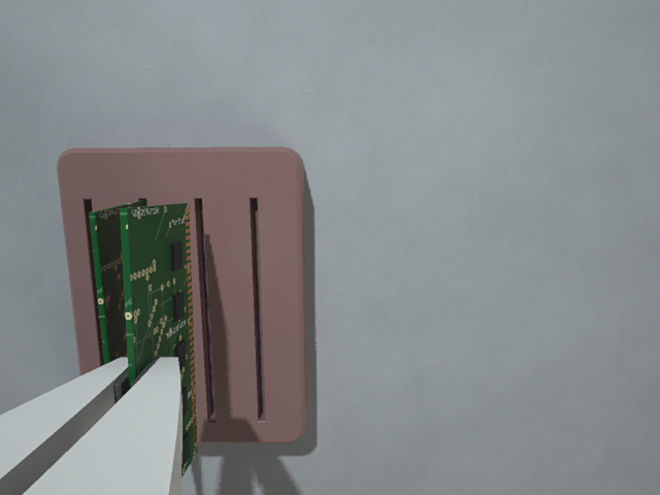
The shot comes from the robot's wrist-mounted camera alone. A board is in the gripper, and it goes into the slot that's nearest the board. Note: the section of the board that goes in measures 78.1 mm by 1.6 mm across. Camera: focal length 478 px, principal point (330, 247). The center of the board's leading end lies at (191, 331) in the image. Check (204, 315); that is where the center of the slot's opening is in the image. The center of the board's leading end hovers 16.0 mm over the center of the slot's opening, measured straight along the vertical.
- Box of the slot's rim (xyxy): [194, 201, 214, 419]
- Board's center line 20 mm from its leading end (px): (165, 353)
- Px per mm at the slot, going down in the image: 2.8
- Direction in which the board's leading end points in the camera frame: [0.05, -0.12, 0.99]
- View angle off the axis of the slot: 23.7°
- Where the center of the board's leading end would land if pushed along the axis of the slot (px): (204, 314)
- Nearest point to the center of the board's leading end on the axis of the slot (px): (191, 332)
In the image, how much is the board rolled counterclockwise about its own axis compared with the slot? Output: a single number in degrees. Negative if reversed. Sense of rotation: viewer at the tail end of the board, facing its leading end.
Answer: -0.4
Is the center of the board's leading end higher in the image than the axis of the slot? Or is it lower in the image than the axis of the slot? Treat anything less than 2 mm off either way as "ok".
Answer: ok
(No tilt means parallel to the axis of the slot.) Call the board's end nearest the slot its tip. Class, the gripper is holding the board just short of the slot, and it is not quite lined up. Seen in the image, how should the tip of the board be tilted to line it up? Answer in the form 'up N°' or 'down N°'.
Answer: up 3.8°
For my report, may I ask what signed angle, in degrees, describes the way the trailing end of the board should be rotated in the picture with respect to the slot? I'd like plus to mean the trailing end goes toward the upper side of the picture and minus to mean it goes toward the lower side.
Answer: -3.8°
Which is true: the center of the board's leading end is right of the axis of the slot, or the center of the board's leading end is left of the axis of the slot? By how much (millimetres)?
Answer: 0.0 mm
